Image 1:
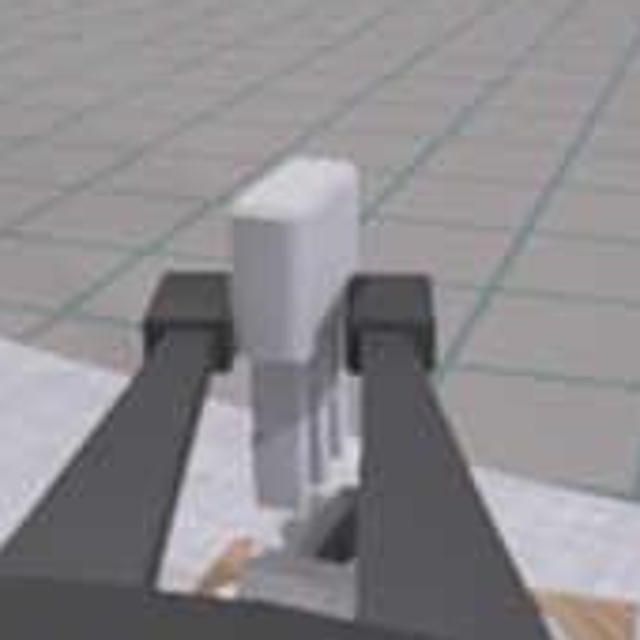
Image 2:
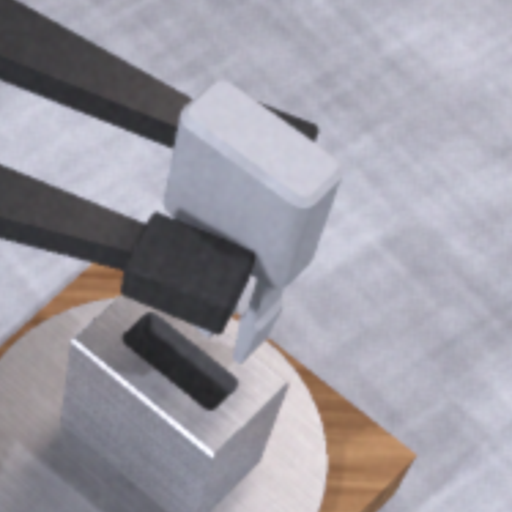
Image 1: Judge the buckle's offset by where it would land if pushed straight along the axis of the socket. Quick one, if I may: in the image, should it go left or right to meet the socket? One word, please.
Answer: right
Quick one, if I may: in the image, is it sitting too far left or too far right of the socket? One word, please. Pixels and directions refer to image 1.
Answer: left
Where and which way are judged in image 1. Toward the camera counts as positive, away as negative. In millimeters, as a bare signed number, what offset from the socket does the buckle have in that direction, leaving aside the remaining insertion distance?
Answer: -2.8
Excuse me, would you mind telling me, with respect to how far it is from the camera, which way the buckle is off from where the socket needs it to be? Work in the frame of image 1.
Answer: Too far from the camera
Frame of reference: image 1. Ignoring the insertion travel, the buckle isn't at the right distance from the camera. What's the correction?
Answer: Bring it closer to the camera.
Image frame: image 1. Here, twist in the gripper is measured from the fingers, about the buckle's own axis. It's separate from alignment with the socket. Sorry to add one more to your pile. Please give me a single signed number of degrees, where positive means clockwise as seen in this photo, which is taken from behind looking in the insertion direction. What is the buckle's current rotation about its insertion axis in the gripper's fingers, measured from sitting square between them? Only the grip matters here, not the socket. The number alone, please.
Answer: 16
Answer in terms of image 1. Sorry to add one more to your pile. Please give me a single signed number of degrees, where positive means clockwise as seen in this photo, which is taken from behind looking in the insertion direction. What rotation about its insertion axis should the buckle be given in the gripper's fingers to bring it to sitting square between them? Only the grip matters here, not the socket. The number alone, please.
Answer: -16
